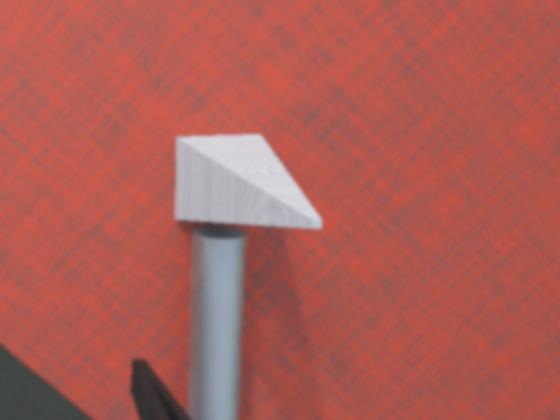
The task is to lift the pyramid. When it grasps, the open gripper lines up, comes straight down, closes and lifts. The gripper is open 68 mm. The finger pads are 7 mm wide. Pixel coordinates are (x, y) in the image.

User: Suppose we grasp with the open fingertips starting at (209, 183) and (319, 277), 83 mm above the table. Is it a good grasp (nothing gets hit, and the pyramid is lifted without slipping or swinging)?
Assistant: No
